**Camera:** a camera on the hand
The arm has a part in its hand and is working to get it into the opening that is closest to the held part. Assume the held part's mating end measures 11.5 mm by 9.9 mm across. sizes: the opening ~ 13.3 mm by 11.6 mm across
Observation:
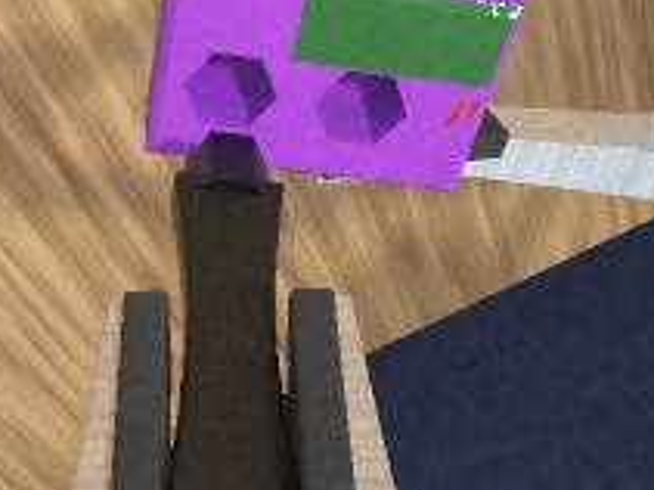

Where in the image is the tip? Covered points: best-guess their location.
[226, 162]
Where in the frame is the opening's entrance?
[230, 91]
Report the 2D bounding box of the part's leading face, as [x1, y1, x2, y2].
[188, 131, 264, 191]
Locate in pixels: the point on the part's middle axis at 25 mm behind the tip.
[228, 286]
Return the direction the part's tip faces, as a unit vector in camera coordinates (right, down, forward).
[0.02, -0.72, 0.69]
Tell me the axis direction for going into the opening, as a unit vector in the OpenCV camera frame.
[0.02, -0.72, 0.69]
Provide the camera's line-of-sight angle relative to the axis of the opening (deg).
33
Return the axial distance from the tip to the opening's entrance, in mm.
11
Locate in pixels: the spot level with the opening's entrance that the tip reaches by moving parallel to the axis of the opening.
[225, 114]
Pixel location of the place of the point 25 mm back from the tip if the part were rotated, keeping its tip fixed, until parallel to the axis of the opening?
[228, 287]
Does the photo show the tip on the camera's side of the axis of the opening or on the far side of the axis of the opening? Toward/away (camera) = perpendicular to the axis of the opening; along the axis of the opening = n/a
Far side
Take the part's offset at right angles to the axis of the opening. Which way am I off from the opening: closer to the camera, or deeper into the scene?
Deeper into the scene.
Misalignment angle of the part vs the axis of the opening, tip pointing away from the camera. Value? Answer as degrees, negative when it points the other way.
0
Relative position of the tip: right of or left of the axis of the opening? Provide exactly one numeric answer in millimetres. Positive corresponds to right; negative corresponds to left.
-1
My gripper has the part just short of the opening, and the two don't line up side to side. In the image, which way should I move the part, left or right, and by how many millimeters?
Right, 1 mm
